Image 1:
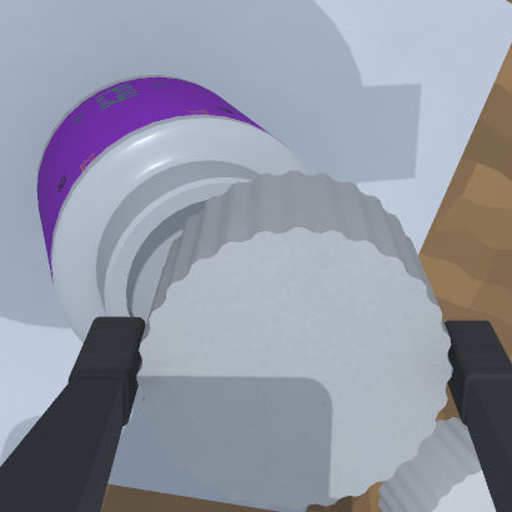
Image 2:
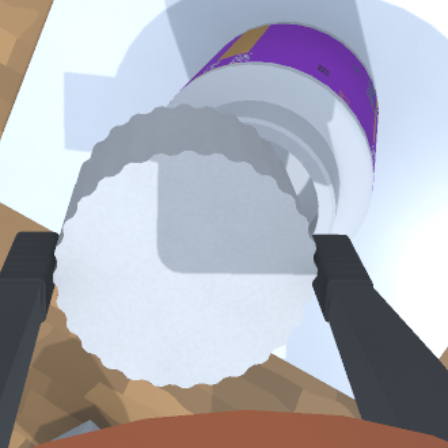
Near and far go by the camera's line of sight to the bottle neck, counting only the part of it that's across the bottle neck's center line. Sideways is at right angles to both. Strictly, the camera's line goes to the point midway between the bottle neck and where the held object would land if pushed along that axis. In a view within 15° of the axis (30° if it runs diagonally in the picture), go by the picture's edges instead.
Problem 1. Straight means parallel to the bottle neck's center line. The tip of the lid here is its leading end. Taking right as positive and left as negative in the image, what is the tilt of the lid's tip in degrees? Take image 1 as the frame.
17°

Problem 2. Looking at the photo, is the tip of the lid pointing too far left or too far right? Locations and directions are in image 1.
It's pointing too far right.

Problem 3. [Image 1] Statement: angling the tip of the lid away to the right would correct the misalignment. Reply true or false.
false

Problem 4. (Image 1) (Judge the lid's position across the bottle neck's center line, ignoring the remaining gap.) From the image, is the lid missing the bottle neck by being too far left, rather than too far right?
No

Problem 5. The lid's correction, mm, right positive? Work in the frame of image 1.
-11.6 mm
